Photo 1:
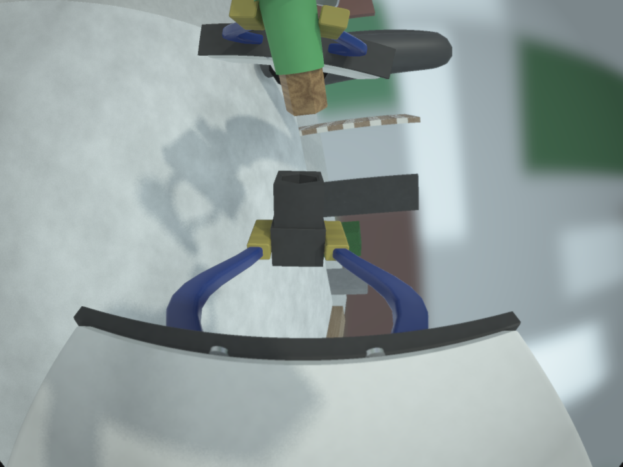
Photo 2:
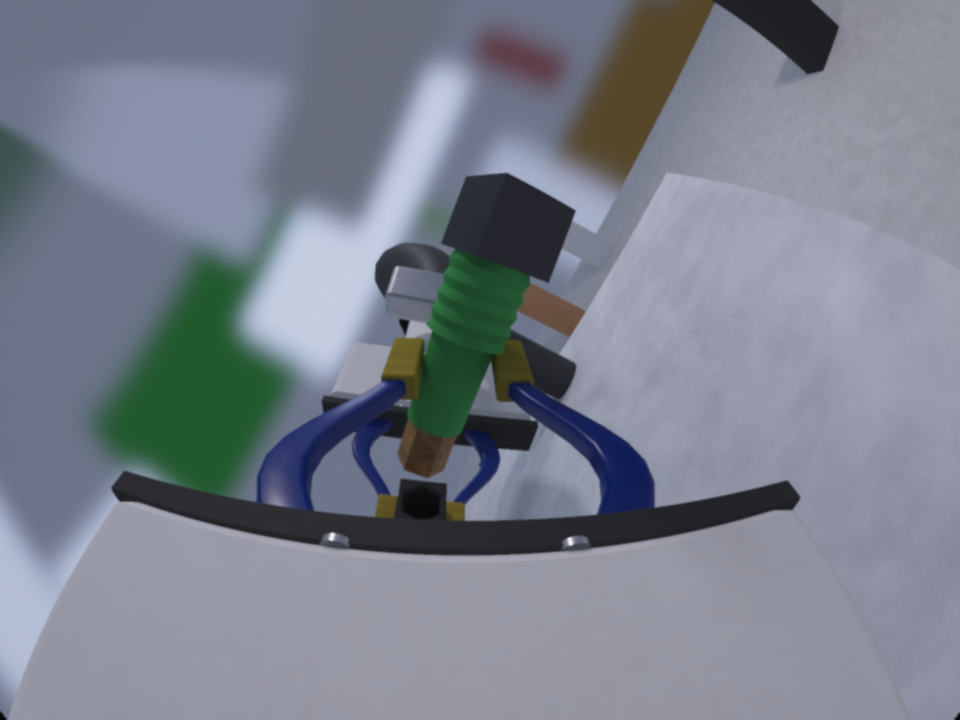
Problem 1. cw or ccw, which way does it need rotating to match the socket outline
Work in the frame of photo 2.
cw
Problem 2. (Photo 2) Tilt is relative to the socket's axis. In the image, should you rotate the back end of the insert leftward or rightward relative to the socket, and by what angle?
Leftward, 11°
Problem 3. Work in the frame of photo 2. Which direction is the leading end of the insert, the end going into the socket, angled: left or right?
left
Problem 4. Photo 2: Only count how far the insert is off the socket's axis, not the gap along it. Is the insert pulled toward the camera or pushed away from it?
pulled
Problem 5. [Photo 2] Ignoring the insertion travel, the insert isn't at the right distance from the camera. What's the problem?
It's too close to the camera.
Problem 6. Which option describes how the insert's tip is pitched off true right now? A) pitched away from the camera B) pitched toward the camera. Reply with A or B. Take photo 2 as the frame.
B
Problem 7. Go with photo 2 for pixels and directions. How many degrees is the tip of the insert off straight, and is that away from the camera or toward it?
19°, toward the camera
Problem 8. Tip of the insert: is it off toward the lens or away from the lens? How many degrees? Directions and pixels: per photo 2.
Toward the lens, 19°
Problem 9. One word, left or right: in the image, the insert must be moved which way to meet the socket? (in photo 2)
right
